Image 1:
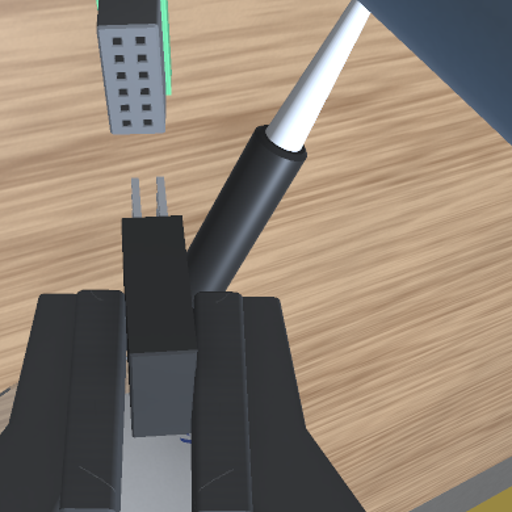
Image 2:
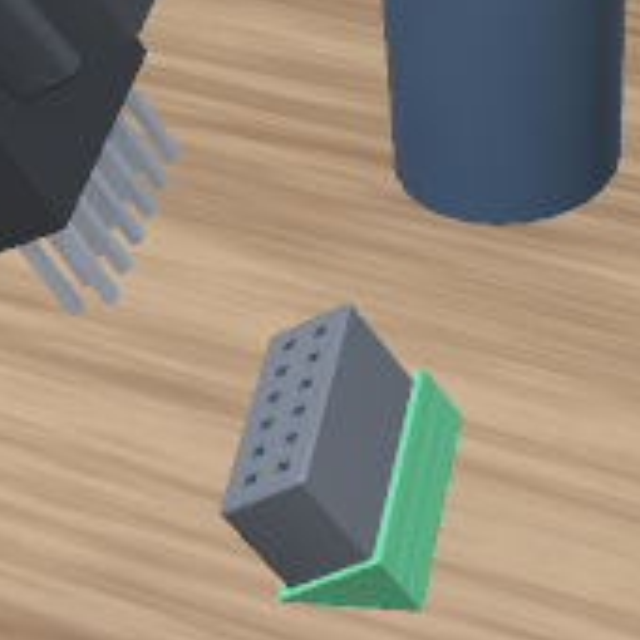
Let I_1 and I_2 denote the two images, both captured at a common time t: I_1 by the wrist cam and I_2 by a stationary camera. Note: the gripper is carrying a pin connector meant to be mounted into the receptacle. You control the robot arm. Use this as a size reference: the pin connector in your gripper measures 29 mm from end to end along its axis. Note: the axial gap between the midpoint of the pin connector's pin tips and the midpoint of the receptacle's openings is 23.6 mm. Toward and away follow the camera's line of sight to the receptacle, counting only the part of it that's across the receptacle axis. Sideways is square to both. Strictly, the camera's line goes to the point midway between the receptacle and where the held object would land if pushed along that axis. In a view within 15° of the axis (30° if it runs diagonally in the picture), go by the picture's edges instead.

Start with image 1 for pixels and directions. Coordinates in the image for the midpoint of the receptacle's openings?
(132, 84)

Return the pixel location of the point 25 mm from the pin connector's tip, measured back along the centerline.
(160, 370)

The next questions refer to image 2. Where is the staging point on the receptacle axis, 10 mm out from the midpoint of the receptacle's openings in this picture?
(215, 324)

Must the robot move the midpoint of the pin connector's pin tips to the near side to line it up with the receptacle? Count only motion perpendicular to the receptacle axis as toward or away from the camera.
no

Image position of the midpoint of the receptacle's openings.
(284, 403)

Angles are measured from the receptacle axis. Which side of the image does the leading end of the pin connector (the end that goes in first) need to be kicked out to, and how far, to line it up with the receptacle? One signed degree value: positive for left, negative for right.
-4°

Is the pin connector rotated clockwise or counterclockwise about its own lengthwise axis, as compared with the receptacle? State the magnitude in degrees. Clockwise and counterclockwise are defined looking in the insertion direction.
clockwise, 4 deg

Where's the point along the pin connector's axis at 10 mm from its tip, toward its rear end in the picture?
(56, 136)

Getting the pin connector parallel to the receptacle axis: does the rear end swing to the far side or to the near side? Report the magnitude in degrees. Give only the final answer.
far side, 3 deg

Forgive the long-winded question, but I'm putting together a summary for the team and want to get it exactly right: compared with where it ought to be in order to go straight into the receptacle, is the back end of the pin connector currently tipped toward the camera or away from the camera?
Toward

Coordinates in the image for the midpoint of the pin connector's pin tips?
(127, 232)

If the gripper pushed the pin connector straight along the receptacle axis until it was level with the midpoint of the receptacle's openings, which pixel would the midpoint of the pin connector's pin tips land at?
(298, 429)

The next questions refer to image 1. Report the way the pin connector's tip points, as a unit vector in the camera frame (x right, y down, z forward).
[-0.07, -0.78, 0.62]

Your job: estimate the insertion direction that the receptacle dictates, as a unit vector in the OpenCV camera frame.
[0.01, -0.78, 0.62]

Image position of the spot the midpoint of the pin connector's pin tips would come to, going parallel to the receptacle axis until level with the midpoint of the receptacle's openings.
(151, 105)

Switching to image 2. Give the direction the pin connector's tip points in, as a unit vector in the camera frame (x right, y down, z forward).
[0.52, 0.63, 0.57]

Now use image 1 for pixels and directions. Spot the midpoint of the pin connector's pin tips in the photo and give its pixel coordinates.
(147, 219)
